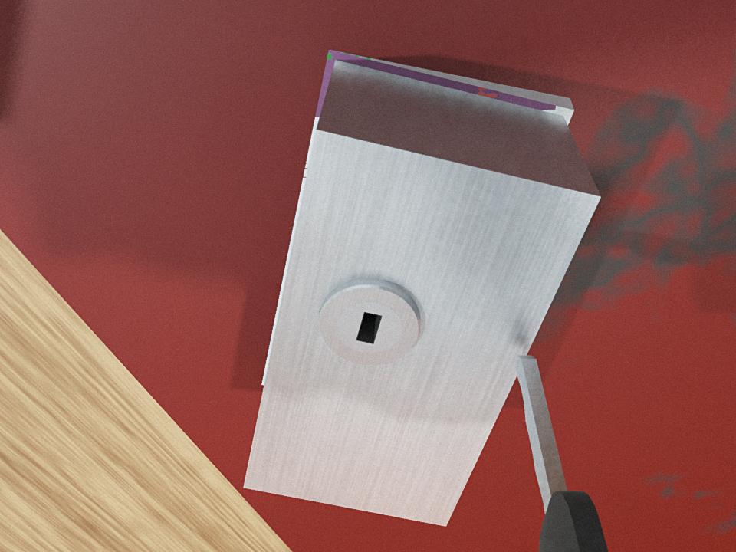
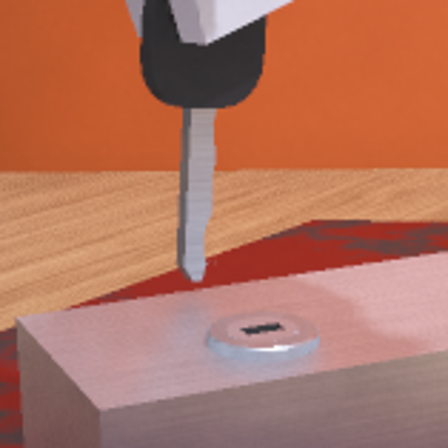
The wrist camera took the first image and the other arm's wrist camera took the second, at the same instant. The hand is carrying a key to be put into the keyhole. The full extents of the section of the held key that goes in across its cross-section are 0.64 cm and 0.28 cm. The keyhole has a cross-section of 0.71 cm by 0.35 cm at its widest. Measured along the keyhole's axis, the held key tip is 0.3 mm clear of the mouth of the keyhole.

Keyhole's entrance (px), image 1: [369, 328]
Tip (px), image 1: [523, 358]
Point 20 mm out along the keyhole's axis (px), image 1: [363, 402]
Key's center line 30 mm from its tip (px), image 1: [554, 497]
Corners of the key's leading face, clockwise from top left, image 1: [517, 355], [531, 355], [530, 361], [515, 361]
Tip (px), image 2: [193, 279]
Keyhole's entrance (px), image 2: [262, 329]
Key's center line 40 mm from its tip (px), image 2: [202, 68]
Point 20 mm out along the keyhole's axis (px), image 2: [261, 218]
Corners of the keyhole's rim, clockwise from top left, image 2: [239, 329], [277, 323], [285, 329], [247, 335]
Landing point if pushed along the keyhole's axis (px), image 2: [193, 281]
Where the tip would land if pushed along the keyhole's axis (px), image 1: [523, 357]
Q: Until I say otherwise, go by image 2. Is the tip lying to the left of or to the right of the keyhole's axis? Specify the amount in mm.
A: Left, 12.4 mm
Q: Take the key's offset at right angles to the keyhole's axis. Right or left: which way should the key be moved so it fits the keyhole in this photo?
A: right
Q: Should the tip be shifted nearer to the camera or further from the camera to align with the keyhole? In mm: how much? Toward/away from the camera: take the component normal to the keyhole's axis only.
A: Nearer, 27.7 mm
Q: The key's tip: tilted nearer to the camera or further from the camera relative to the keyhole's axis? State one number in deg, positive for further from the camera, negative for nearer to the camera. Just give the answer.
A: -6
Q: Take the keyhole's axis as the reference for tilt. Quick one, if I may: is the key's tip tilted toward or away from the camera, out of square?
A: Toward
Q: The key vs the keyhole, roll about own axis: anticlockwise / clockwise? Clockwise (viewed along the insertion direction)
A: Anticlockwise
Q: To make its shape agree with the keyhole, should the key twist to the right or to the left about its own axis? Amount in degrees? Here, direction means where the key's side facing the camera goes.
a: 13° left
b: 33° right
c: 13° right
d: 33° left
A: a
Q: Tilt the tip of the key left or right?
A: Right
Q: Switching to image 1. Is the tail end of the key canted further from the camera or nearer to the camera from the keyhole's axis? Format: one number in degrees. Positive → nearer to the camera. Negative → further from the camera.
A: -7
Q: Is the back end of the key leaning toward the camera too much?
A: No
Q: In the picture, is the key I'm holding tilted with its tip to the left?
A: Yes
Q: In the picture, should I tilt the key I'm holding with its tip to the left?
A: No
